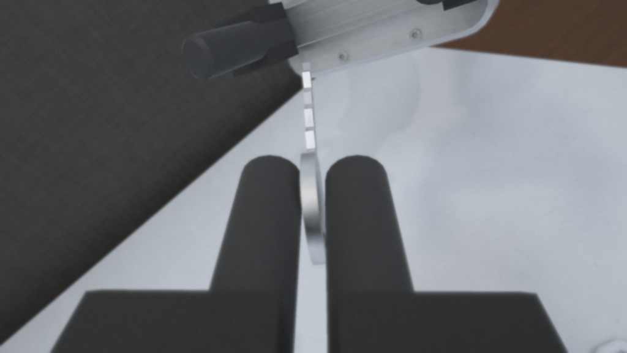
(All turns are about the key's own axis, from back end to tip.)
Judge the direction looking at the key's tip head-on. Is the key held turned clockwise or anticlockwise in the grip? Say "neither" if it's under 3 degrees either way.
Clockwise
